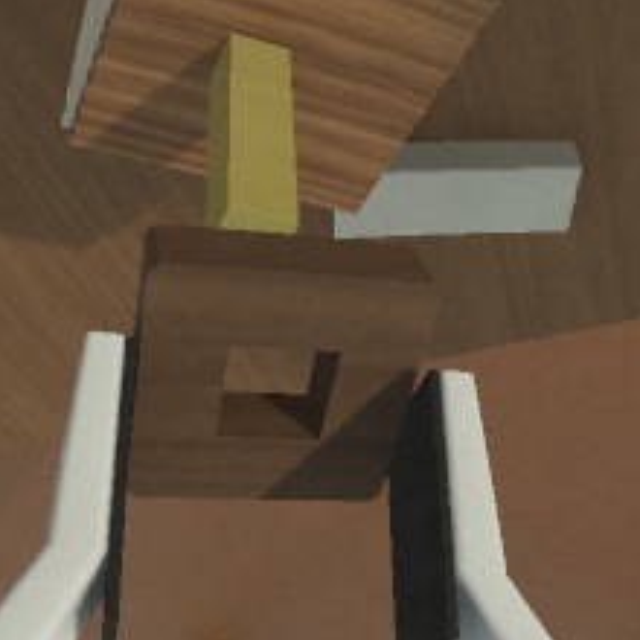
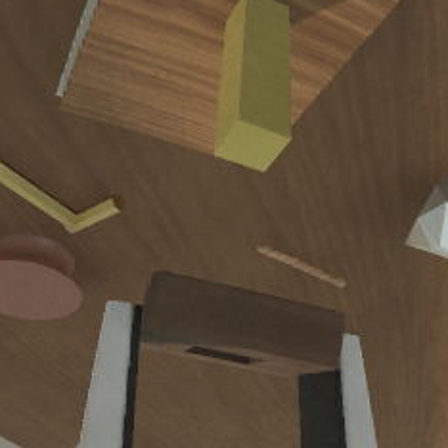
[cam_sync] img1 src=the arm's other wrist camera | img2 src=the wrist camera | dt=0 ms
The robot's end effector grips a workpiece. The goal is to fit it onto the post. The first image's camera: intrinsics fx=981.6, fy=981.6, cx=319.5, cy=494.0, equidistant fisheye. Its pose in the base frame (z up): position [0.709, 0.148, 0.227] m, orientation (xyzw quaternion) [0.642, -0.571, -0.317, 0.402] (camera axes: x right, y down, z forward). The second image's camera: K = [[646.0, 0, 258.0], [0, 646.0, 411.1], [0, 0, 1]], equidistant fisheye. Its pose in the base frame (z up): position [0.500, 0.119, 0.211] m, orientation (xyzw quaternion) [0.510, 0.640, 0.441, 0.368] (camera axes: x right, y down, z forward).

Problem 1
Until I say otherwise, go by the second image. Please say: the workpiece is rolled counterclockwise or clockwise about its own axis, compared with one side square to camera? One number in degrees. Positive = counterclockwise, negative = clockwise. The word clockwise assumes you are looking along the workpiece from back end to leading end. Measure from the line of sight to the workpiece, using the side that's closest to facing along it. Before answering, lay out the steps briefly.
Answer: Across its leading end, its midline runs from [145, 287] to [316, 325]
Square to the camera, that would run from [145, 290] to [320, 322]
So it's rolled about 11° clockwise
Answer: -11
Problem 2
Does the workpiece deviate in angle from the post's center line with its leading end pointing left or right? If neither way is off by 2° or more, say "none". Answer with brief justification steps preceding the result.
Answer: Leading end at [233, 306]
10 mm back along its center line: [223, 357]
If it were straight, that would be at [231, 353]
The difference has a component of 7.6 px left
At about 5.32 px/mm, that's 7.6 / 5.32 = 1.4 mm
Its back end leans asin(1.4 / 10) = 8° that way, so its leading end points right
Answer: Right
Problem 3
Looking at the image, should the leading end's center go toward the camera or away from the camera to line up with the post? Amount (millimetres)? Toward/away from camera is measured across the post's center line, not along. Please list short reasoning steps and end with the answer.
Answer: The second image: leading end at [233, 306], post at [252, 147]
The first image: leading end at [265, 350], post at [250, 241]
Let g be the gap along the axis, d the offset away from the second image's camera, and s the offset to the right in the second image
s ≈ -2.5 mm
In the second image it looks 30.5 mm out along the axis: 0.73 g + 0.69 d + 0.01 s = 30.5
In the first image it looks 14.2 mm out along the axis: 0.73 g - 0.69 d + 0.04 s = 14.2
Solving: g = 30.7 mm, d = 11.8 mm
Answer: 11.8 mm toward
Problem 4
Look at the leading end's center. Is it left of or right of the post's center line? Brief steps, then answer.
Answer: Leading end at [233, 306], post at [252, 147]
Gap along the axis ≈ 30.8 mm
Pushed straight on, it lands at [238, 183]
Its miss has a component of 11.8 px left
Scale that way ≈ 4.8 px/mm
Offset = 11.8 / 4.8 = 2.5 mm
Answer: Left
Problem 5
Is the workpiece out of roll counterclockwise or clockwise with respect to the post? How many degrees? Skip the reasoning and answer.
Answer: 10° counterclockwise
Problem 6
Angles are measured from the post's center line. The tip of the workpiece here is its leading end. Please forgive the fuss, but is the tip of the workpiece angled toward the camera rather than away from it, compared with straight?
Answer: Yes
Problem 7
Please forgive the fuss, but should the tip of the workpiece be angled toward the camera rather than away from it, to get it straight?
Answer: No
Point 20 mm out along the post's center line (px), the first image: [252, 340]
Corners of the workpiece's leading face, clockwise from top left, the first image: [145, 222], [422, 245], [362, 455], [123, 449]
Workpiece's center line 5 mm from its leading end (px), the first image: [271, 372]
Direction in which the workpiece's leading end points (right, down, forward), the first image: [-0.19, -0.67, 0.72]
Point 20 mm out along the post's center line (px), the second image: [249, 225]
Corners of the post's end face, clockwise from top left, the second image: [238, 119], [291, 139], [264, 172], [213, 155]
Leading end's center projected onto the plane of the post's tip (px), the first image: [261, 186]
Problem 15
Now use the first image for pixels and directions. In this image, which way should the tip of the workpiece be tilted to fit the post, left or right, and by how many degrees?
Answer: Right, 7 degrees
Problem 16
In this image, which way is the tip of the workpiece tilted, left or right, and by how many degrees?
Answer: Left, 7 degrees
